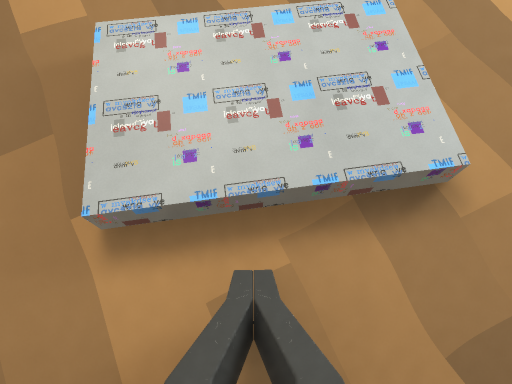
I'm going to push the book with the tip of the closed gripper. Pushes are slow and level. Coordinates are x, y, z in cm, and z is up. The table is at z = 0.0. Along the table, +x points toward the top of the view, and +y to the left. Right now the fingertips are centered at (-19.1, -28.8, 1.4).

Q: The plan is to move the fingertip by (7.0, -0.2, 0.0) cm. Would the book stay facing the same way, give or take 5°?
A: Yes

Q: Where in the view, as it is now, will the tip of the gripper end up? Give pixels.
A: (257, 150)

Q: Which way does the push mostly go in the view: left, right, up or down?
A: up

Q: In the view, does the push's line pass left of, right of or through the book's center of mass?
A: Through it

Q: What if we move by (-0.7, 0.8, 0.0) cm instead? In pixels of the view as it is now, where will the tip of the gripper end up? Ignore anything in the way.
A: (234, 307)

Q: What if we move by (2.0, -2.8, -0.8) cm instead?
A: (310, 248)

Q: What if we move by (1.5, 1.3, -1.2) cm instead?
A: (226, 261)

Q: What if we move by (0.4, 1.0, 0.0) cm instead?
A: (231, 280)
